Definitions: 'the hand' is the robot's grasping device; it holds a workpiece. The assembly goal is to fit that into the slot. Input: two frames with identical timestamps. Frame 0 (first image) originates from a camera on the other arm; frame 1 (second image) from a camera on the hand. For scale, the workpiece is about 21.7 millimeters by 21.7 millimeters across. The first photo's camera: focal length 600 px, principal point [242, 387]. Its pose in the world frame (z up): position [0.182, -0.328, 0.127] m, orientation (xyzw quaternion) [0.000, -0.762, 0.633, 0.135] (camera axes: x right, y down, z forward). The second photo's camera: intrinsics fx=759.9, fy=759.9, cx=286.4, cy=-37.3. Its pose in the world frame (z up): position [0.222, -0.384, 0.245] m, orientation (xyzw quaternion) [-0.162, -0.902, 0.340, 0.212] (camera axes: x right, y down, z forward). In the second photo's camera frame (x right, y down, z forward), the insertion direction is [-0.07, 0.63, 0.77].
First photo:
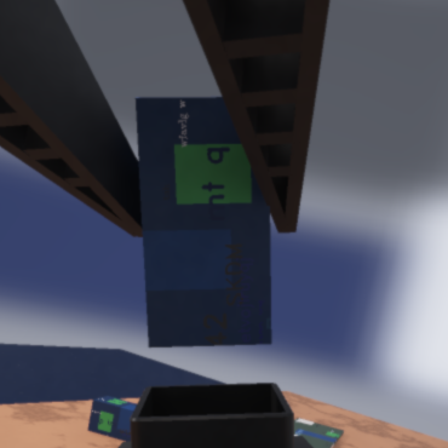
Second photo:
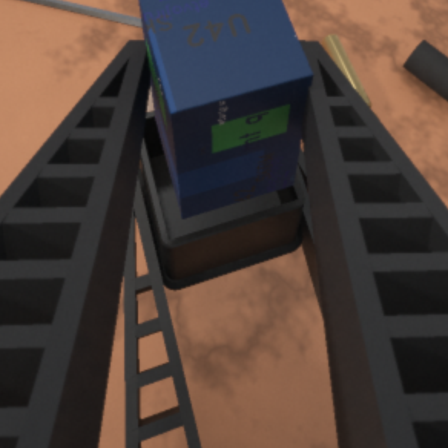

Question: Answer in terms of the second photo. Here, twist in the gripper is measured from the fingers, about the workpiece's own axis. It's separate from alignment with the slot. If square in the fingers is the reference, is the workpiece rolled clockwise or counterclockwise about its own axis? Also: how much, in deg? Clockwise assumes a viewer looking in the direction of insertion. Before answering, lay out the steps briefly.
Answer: Across its leading end, its midline runs from [168, 166] to [275, 135]
Square in the fingers, that would run from [166, 151] to [278, 150]
So it's rolled about 17° counterclockwise
Answer: Counterclockwise, 17°
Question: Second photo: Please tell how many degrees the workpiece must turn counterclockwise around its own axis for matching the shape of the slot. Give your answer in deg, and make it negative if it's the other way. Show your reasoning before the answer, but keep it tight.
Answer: Across its leading end, its midline runs from [168, 166] to [275, 135]
Matched to the slot, that would run from [168, 166] to [275, 135]
So it's rolled about 0°
Answer: 0
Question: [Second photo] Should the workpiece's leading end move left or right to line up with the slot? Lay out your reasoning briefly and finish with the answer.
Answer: Leading end at [222, 150], slot at [216, 158]
Gap along the axis ≈ 13.0 mm
Pushed straight in, it lands at [222, 178]
Its miss has a component of 6.0 px right
Scale that way ≈ 4.78 px/mm
Offset = 6.0 / 4.78 = 1.3 mm
Answer: Left
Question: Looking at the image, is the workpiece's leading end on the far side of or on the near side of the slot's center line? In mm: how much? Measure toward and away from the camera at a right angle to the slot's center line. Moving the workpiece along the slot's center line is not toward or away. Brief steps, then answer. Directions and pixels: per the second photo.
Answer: The second photo: leading end at [222, 150], slot at [216, 158]
The first photo: leading end at [210, 338], slot at [211, 398]
Let g be the gap along the axis, d the offset away from the second photo's camera, and s the offset to the right in the second photo
s ≈ 1.3 mm
In the second photo it looks 1.5 mm out along the axis: 0.42 g + 0.91 d - 0.01 s = 1.5
In the first photo it looks 11.6 mm out along the axis: 0.98 g + 0.21 d - 0.06 s = 11.6
Solving: g = 12.8 mm, d = -4.3 mm
Answer: Near side, 4.3 mm
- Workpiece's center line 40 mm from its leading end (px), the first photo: [203, 118]
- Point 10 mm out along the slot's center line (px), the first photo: [210, 350]
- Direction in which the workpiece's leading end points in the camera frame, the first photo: [0.02, 0.98, 0.20]
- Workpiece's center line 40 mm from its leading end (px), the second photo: [223, 37]
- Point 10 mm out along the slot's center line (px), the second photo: [216, 137]
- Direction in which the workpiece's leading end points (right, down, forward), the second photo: [-0.07, 0.63, 0.77]
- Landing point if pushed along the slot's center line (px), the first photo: [212, 403]
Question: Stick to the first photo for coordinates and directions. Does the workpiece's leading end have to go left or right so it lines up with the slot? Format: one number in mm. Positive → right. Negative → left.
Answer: 0.0
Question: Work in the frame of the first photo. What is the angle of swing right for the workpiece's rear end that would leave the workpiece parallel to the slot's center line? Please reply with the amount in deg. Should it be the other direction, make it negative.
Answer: 0
